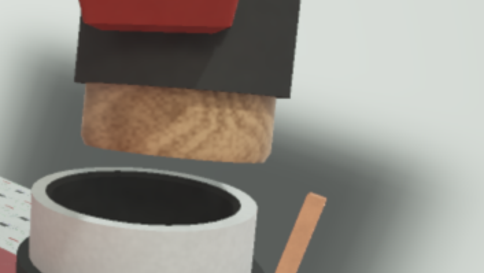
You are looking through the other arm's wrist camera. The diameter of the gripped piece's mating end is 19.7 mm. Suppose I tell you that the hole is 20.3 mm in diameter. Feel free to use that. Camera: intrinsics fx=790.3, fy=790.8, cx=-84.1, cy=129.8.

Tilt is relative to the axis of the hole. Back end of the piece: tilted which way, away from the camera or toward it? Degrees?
Away from the camera, 10°
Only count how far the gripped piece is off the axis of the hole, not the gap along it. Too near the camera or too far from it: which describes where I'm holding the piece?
Too near the camera.
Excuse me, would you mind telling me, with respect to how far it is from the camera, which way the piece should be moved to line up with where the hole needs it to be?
Farther from the camera
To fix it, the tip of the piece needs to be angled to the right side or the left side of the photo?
It needs to be angled to the right side.
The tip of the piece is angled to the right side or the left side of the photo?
It is angled to the left side.
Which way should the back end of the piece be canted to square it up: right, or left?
It should be canted left.
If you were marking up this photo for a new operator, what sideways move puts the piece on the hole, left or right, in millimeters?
Left, 3 mm
